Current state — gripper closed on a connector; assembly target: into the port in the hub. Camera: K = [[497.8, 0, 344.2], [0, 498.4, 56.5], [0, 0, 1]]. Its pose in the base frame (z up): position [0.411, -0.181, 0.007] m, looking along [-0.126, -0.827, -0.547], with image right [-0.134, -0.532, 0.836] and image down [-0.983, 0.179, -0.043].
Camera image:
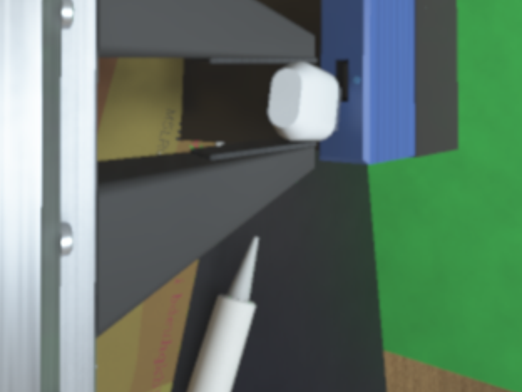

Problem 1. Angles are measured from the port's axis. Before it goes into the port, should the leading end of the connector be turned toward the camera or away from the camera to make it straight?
toward

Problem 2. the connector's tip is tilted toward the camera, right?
no

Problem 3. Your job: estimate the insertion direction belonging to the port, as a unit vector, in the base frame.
[-0.26, -0.97, 0.00]

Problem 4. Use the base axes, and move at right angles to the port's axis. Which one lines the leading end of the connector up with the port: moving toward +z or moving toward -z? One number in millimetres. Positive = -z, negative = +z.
-0.7

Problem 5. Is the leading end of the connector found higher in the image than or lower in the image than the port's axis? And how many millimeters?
Lower, 8.2 mm

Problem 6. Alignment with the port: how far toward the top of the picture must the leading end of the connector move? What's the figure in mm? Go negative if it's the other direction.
8.2

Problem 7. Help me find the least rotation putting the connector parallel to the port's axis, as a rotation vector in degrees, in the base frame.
[-18, 5, 4]

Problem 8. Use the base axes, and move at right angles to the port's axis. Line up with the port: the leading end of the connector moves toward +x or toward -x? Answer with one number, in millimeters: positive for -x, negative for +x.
-7.9

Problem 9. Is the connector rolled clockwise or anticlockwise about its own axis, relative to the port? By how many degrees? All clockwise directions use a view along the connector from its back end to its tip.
Clockwise, 3°

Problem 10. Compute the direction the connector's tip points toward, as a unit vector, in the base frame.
[-0.32, -0.89, -0.32]

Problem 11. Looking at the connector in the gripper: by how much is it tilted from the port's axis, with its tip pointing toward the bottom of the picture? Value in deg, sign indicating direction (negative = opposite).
5

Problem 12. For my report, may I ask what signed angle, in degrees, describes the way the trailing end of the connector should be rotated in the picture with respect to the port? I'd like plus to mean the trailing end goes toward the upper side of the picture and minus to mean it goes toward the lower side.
-5°
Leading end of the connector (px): (332, 108)
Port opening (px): (341, 80)
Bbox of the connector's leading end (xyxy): [322, 87, 341, 131]
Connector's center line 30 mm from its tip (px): (294, 100)
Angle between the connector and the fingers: 36°
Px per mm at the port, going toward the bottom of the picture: 3.5
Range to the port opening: 14.4 cm
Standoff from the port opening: 3.7 mm
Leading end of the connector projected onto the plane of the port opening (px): (339, 108)
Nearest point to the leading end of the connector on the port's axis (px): (334, 79)
